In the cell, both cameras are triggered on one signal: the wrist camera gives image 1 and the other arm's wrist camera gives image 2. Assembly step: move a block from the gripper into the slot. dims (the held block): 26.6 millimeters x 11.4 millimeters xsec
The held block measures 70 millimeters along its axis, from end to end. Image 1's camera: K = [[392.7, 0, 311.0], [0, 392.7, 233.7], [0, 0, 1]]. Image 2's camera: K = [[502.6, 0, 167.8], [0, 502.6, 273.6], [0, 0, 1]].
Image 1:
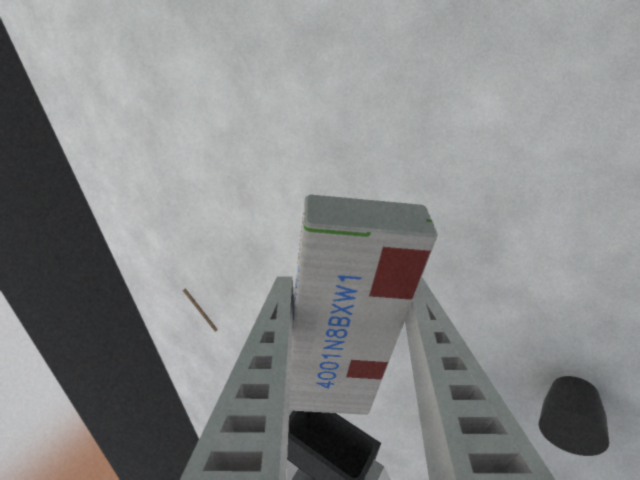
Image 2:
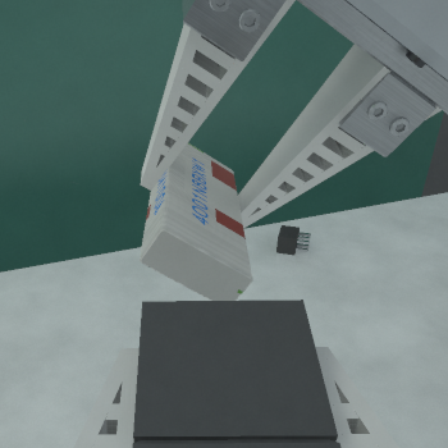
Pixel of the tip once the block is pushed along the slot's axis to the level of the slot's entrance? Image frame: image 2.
[199, 339]
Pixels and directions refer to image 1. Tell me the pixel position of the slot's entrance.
[329, 437]
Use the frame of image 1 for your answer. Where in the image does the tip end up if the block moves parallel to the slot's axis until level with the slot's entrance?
[325, 420]
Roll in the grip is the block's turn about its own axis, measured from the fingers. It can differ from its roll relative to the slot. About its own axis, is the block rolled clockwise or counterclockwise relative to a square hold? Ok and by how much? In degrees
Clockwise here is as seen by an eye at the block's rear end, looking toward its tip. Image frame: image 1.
0.4° counterclockwise
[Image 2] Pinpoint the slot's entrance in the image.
[220, 327]
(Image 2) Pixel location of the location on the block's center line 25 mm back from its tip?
[196, 223]
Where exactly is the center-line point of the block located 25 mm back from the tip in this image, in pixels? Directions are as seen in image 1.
[337, 347]
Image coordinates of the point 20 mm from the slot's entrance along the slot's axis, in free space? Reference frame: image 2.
[215, 262]
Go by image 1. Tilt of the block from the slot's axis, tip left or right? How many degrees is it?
6.0° left
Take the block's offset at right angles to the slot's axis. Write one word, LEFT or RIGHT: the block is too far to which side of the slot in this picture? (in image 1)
LEFT
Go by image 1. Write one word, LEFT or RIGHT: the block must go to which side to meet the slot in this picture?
RIGHT
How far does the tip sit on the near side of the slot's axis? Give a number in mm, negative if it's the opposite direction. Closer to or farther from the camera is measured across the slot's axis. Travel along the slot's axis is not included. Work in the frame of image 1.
-5.3
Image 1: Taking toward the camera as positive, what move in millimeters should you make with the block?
5.3 mm
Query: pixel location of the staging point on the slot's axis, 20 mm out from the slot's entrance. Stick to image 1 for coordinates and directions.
[331, 415]
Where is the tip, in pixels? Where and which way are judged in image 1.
[325, 395]
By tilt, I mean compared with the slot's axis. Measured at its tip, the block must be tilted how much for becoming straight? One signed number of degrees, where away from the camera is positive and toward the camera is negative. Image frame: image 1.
+8.1°
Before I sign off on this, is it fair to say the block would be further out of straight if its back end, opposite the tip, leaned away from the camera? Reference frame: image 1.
Yes
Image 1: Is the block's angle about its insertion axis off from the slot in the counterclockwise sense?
Yes.
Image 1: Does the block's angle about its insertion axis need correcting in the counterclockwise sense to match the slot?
No.
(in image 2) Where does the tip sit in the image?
[196, 271]
